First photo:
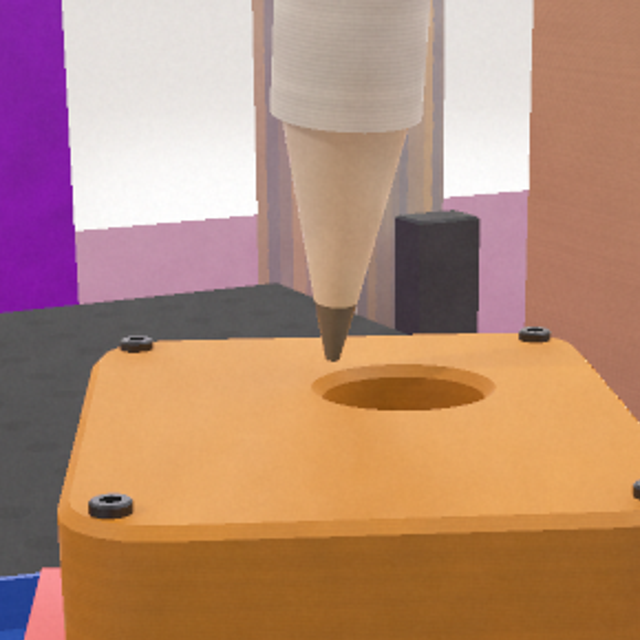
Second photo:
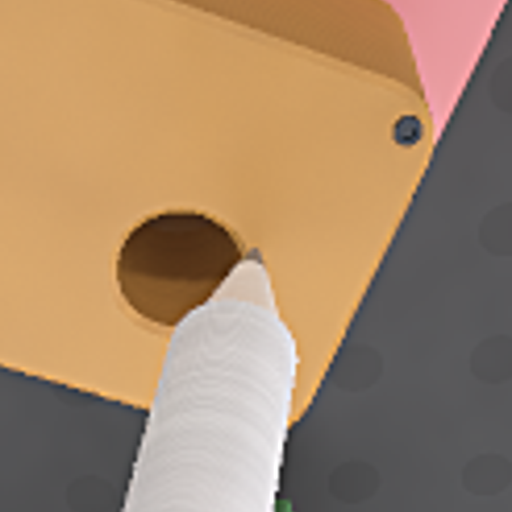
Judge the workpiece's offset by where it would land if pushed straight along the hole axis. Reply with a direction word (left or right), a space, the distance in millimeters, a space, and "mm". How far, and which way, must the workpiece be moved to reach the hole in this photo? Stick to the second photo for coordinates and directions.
left 11.5 mm
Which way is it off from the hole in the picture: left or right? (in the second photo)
Right
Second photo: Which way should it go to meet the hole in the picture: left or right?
Left
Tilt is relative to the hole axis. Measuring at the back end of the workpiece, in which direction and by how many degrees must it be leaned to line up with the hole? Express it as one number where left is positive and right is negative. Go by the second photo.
-8.2°
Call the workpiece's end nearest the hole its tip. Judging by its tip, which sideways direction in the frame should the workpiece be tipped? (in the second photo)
Left
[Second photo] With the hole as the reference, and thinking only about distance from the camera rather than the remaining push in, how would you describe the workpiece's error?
Closer to the camera than the target
